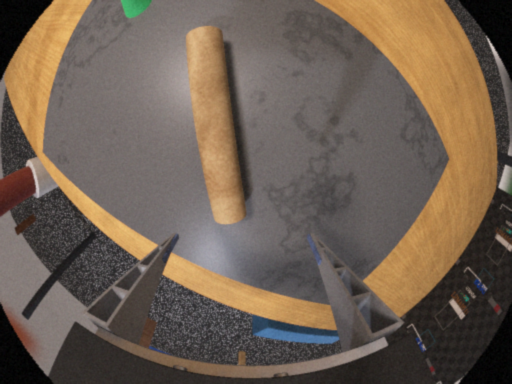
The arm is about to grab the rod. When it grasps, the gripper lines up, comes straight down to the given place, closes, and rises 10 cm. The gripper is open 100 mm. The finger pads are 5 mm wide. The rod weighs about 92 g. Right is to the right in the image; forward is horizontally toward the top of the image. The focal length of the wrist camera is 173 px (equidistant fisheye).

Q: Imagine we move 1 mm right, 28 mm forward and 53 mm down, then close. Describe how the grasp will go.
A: It's held firmly, and lifts cleanly.

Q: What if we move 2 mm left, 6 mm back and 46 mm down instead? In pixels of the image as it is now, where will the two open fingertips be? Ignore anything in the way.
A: [193, 214] and [291, 214]

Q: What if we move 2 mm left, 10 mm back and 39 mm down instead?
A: [192, 220] and [293, 220]

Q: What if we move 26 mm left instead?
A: [152, 233] and [274, 237]

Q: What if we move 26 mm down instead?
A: [188, 218] and [299, 218]

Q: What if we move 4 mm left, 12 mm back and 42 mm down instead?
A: [192, 220] and [290, 220]

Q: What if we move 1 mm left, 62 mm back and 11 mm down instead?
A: [196, 276] and [293, 277]

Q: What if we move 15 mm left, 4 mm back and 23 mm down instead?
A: [173, 223] and [282, 225]

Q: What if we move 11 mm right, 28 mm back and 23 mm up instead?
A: [191, 282] and [321, 281]
